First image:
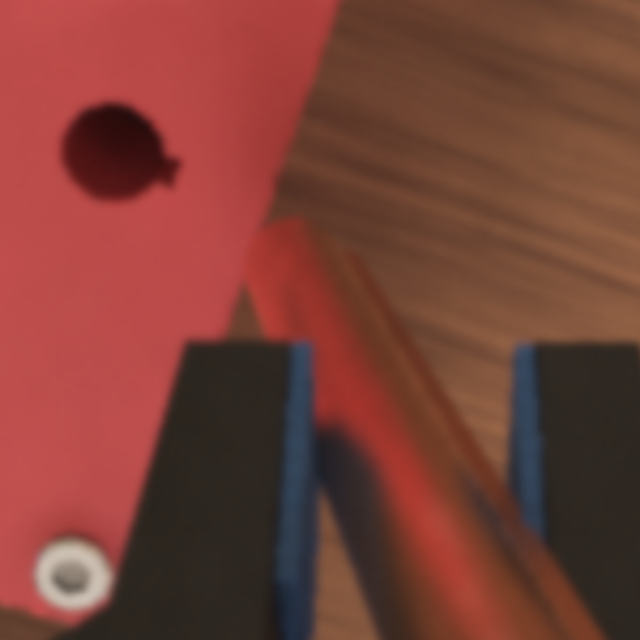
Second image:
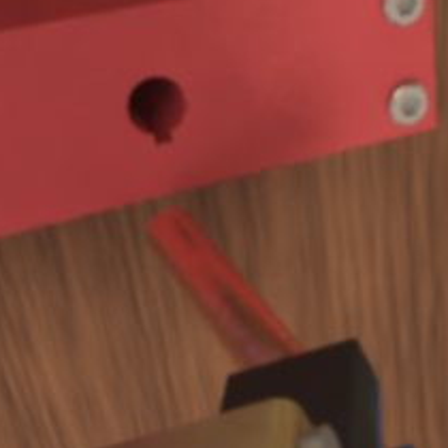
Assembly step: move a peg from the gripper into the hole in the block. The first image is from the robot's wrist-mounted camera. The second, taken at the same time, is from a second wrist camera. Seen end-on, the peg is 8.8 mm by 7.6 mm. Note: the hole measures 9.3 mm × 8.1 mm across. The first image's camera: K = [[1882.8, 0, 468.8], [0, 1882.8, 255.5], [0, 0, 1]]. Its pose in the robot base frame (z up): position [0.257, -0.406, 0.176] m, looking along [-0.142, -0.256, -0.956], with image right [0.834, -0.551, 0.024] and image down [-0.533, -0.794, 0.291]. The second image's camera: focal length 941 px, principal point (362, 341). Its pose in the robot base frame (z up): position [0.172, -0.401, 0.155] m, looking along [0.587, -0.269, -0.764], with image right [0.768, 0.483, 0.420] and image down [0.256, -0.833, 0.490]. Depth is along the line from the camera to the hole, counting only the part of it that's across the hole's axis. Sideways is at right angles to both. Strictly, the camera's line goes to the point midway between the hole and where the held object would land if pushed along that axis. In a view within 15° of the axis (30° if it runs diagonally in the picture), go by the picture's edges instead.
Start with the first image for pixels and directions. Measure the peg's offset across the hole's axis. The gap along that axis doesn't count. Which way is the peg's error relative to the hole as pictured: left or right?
Right
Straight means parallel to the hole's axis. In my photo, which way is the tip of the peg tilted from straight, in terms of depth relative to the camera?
Away from the camera
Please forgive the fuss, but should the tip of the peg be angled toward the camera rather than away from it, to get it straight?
Yes
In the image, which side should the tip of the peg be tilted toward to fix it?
Right
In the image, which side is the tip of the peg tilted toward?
Left
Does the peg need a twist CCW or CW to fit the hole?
It needs a 19.1° twist CW.
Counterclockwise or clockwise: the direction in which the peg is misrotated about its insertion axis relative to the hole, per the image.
counterclockwise
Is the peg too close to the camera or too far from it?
Too far
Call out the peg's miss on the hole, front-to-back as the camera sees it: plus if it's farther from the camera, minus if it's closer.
+1.4 mm
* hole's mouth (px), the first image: (113, 152)
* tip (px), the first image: (292, 265)
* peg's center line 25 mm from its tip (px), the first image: (336, 356)
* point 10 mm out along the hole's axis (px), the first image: (91, 185)
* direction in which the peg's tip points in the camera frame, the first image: [-0.20, -0.23, 0.95]
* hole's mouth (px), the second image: (157, 106)
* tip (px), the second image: (170, 231)
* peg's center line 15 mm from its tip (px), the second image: (216, 289)
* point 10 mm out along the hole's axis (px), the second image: (178, 130)
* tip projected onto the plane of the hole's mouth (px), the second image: (161, 218)
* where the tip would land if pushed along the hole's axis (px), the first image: (296, 247)
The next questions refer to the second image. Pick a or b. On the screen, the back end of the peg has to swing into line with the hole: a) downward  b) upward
b
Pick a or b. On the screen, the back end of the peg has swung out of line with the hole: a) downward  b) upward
a
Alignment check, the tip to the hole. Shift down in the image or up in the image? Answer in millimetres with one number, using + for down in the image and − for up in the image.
-16.1
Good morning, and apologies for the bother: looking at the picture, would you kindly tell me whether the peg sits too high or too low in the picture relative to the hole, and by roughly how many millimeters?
Too low, by 16.1 mm
